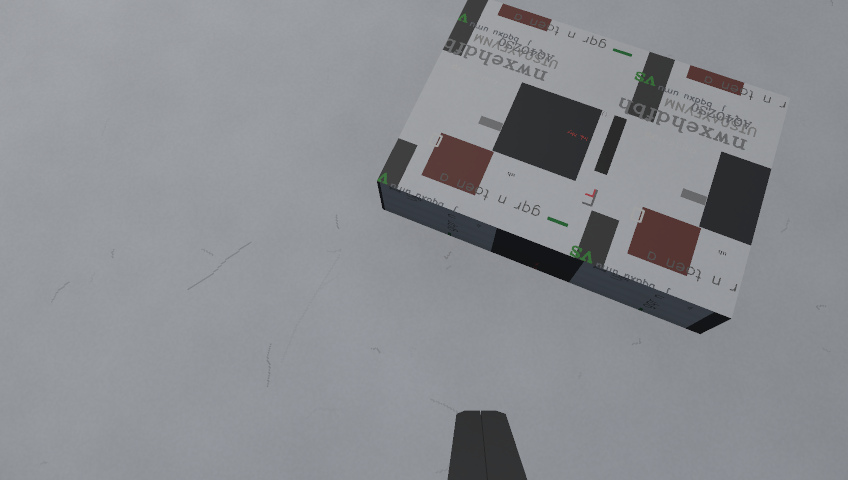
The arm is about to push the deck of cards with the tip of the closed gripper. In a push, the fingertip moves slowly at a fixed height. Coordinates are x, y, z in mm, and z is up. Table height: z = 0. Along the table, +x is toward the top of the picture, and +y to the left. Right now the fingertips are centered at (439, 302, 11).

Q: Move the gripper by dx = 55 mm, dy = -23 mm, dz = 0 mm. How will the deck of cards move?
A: It slides along with almost no turn.
